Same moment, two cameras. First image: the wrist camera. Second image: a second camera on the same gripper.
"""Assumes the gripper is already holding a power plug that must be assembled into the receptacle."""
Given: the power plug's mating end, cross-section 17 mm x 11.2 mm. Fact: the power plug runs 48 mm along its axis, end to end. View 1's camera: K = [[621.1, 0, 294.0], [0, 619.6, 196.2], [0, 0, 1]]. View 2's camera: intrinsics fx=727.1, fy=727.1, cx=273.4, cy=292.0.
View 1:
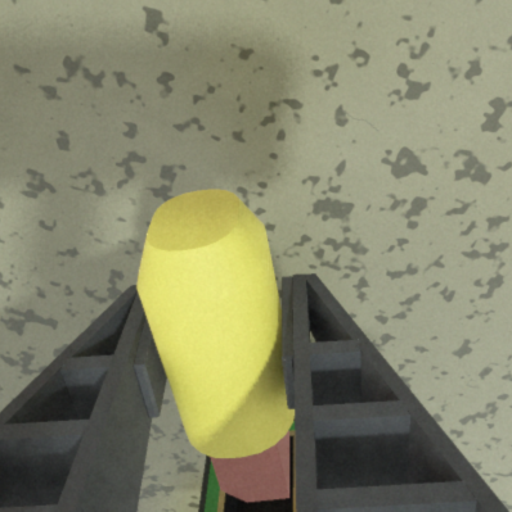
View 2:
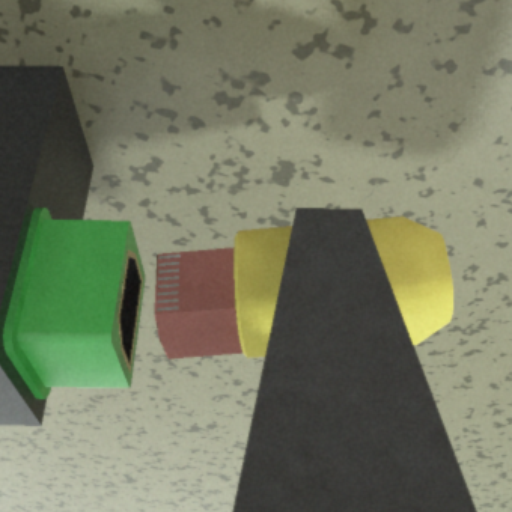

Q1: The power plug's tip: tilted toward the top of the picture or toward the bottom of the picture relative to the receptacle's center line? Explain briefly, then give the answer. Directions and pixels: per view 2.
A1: Tip at [162, 300]
30 mm back along its center line: [336, 286]
If it were straight, that would be at [336, 302]
The difference has a component of 16.1 px toward the top of the picture
At about 5.83 px/mm, that's 16.1 / 5.83 = 2.8 mm
Its back end leans asin(2.8 / 30) = 5° that way, so its tip points toward the bottom of the picture
Final answer: Down
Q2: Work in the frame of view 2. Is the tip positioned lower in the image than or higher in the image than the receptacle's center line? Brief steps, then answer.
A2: Tip at [162, 300], receptacle at [130, 304]
Gap along the axis ≈ 5.5 mm
Pushed straight in, it lands at [130, 300]
Its miss has a component of 4.5 px toward the top of the picture
Scale that way ≈ 5.8 px/mm
Offset = 4.5 / 5.8 = 0.8 mm
Final answer: Higher
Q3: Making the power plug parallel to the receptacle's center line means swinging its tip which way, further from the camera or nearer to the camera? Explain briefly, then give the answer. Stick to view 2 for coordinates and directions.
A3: If it were straight, the power plug would be seen about 81° from end-on
It's seen about 79° from end-on
Its back end leans 81 - 79 = 2° nearer to the camera, so its tip points further from the camera
Final answer: Nearer
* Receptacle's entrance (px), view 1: [259, 480]
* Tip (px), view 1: [256, 456]
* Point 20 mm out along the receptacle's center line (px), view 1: [247, 405]
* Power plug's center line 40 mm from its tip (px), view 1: [207, 268]
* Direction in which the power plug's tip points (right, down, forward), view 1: [0.14, 0.86, 0.49]
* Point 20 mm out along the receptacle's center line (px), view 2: [246, 306]
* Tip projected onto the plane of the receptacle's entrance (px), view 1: [260, 475]
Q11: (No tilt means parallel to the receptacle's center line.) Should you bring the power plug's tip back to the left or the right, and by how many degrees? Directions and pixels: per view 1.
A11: The left, 4°
